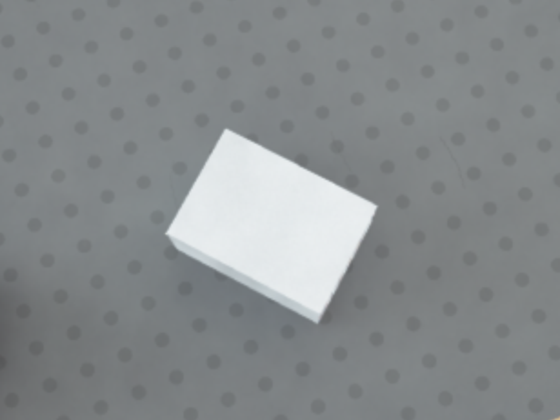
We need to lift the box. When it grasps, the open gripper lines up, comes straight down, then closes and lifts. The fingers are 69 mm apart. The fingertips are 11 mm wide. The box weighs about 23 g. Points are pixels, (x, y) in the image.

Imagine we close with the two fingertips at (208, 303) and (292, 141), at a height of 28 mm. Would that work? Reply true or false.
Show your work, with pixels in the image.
Way in: clear.
The fingers overlap it by 3 mm from their tips.
Width at the pads: 45 mm
Once gripped, the pads press on it head-on.
Weight: about 23 g
Center of mass: (273, 228), 7 mm horizontally from the middle of where it's gripped
The pads can hold that.
Answer: true
